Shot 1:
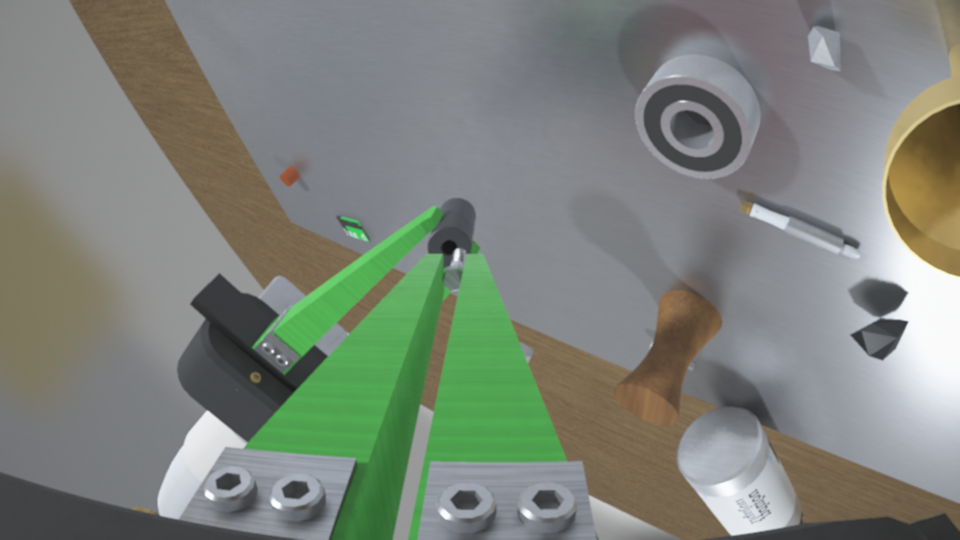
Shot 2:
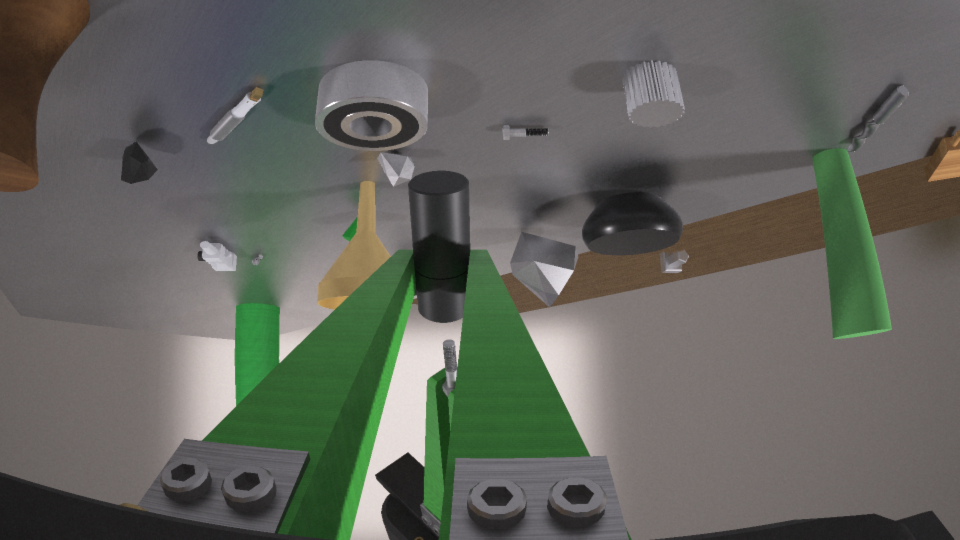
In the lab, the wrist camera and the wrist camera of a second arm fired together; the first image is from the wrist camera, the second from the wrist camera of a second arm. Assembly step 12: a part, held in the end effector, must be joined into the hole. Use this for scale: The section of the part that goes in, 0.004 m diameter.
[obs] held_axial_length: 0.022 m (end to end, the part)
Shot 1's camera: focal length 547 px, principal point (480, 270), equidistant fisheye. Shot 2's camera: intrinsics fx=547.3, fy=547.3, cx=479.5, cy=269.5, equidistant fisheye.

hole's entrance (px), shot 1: (449, 248)
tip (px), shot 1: (460, 254)
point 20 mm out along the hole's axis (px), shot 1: (443, 270)
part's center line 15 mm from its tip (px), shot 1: (456, 271)
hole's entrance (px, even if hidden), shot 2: (444, 307)
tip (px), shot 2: (448, 343)
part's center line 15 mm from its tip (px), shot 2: (452, 377)
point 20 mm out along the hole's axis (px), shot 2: (447, 360)
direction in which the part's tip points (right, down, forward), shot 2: [-0.04, -0.83, -0.56]
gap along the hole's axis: 19.0 mm
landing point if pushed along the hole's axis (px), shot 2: (446, 293)
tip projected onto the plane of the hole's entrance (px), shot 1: (463, 234)
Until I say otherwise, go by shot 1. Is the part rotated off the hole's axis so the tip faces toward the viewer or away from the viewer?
away
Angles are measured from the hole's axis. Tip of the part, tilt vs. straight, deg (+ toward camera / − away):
-2°
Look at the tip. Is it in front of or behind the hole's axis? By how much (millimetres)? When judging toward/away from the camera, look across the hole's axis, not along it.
6.0 mm in front
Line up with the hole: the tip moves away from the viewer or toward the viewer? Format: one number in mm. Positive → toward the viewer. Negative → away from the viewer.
-6.0
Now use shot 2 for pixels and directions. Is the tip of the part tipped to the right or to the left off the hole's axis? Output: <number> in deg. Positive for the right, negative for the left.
-2
